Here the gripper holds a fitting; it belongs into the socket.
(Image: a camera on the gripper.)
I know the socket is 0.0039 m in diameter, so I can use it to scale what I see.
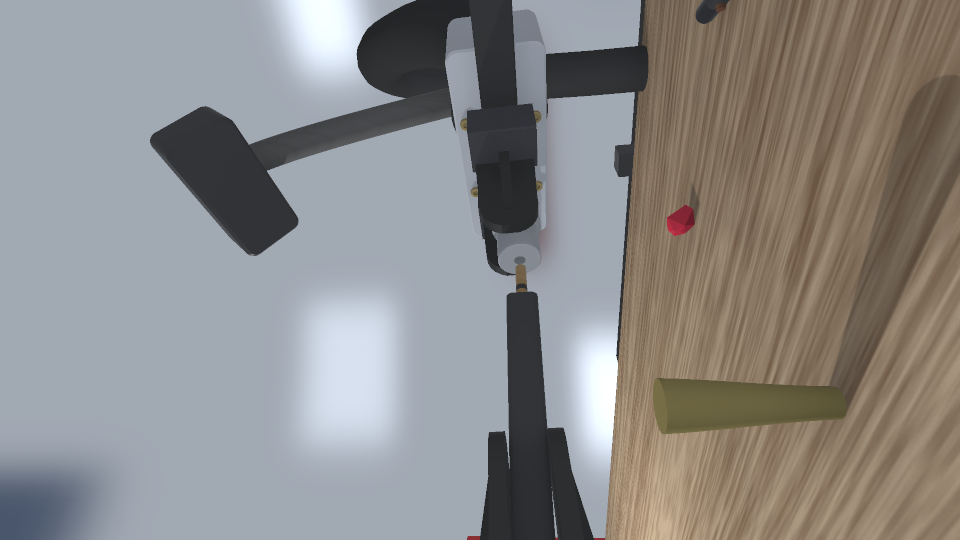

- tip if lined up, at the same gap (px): [520, 267]

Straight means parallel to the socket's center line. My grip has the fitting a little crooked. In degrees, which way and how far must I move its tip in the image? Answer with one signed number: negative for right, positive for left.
3°
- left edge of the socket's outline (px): [514, 261]
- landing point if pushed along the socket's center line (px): [519, 260]
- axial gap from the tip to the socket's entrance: 3 mm
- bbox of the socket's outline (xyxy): [514, 256, 525, 264]
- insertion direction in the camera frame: [-0.02, -0.73, 0.68]

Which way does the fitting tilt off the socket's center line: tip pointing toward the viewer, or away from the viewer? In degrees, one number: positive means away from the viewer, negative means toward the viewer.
1
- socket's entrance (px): [519, 260]
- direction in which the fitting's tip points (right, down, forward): [0.03, -0.72, 0.69]
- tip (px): [520, 267]
